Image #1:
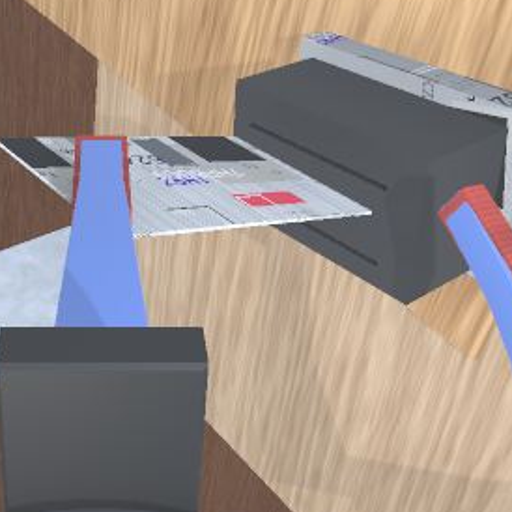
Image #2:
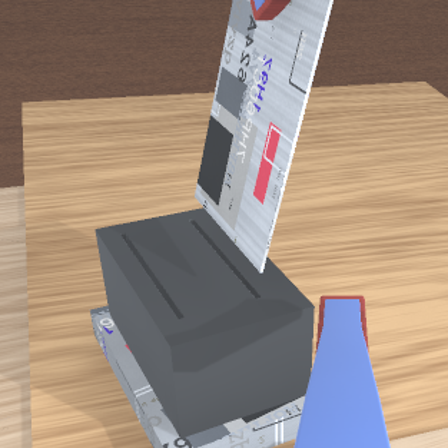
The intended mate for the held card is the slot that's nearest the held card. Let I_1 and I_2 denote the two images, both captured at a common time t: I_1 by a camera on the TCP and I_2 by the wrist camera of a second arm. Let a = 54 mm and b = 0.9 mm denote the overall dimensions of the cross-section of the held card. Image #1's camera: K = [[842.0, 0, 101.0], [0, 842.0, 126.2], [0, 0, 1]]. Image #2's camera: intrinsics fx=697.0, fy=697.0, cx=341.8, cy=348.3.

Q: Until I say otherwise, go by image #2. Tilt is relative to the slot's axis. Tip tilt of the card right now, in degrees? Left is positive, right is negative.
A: +14°
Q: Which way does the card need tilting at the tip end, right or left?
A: Right
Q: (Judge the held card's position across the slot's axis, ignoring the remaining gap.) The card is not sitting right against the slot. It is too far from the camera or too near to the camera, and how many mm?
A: Too near to the camera, by 4.7 mm.
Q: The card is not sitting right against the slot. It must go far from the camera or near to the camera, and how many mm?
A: Far from the camera, by 4.7 mm.
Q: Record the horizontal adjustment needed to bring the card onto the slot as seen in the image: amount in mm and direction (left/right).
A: 1.4 mm left
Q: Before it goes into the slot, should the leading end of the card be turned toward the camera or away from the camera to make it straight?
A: away
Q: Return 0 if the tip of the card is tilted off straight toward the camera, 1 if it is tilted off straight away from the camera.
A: 0
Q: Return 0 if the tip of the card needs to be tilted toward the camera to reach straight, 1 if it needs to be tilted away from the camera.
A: 1
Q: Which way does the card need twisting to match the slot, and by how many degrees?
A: Counterclockwise, 2°
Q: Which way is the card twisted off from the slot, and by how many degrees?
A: Clockwise, 2°
